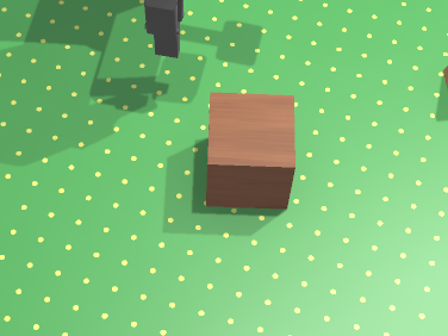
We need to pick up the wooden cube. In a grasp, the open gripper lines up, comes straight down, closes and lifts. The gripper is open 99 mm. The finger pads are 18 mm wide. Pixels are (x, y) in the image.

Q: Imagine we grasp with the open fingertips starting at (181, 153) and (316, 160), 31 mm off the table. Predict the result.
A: It's held firmly, and lifts cleanly.
